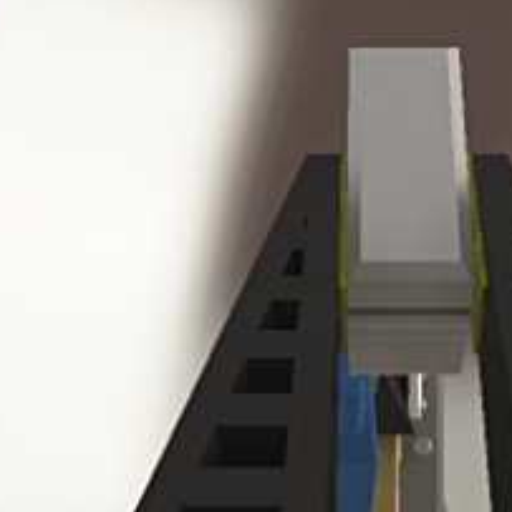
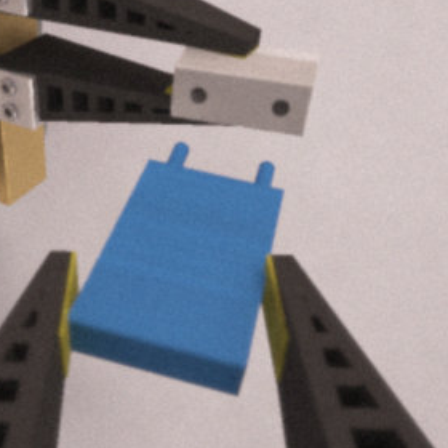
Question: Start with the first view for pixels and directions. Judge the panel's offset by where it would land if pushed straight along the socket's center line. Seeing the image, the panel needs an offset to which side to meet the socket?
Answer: The right
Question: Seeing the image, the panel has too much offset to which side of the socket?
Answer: The left
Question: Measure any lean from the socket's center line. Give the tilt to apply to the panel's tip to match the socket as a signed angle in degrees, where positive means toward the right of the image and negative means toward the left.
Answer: -2°
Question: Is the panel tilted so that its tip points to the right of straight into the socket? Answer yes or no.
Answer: yes
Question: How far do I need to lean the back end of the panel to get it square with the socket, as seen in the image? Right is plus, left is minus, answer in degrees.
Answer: 2°
